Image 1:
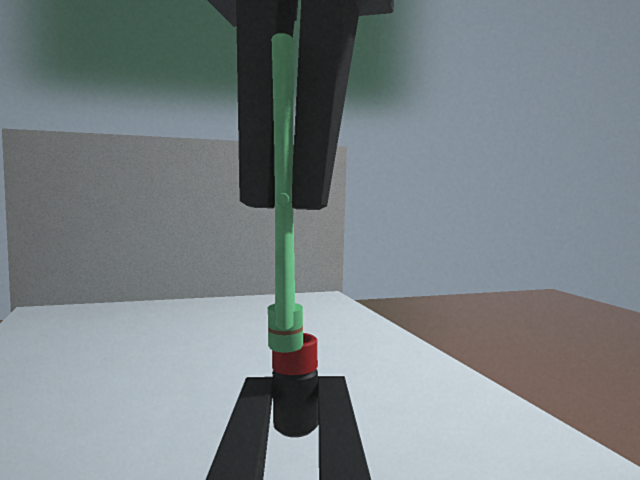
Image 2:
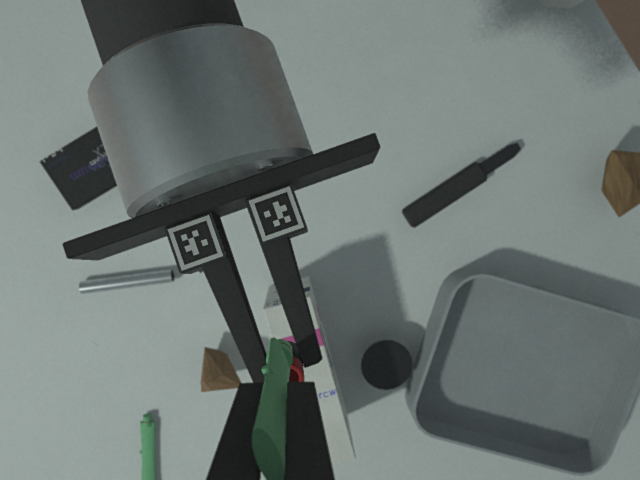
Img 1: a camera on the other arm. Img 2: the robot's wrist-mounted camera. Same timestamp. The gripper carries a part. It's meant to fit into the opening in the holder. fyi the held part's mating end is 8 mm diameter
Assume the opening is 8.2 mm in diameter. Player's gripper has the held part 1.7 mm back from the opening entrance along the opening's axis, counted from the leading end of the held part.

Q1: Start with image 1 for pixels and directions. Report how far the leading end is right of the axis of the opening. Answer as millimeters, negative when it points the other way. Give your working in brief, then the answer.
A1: Leading end at (285, 346), opening at (294, 338)
Gap along the axis ≈ 1.7 mm
Pushed straight in, it lands at (285, 353)
Its miss has a component of 9.1 px left
Scale that way ≈ 4.16 px/mm
Offset = 9.1 / 4.16 = 2.2 mm
Answer: -2.2

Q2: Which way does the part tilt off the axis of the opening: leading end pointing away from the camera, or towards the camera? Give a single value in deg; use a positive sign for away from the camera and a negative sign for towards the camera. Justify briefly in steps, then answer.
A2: If it were straight, the part would be seen about 72° from end-on
It's seen about 69° from end-on
Its rear end leans 72 - 69 = 3° towards the camera, so its leading end points away from the camera
Answer: +3

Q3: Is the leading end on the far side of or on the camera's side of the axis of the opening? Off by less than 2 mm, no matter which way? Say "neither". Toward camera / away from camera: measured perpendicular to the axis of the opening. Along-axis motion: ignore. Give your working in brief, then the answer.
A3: Image 1: leading end at (285, 346), opening at (294, 338)
Image 2: leading end at (280, 350), opening at (287, 380)
Let g be the gap along the axis, d the offset away from image 1's camera, and s the offset to the right in image 1
s ≈ -2.2 mm
In image 1 it looks -1.7 mm out along the axis: 0.95 g + 0.3 d = -1.7
In image 2 it looks -9.3 mm out along the axis: 0.39 g + 0.85 d + 0.34 s = -9.3
Solving: g = 1.6 mm, d = -10.8 mm
Answer: Camera's side
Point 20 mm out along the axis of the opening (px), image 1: (293, 260)
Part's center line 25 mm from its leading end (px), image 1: (284, 238)
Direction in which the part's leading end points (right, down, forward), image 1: [0.00, 0.99, 0.17]
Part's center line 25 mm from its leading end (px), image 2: (277, 379)
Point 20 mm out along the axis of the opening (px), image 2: (287, 408)
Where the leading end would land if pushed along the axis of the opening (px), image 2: (280, 348)

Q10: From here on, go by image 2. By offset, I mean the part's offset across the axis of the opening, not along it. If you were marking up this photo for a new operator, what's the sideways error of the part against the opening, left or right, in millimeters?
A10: Left, 2.2 mm
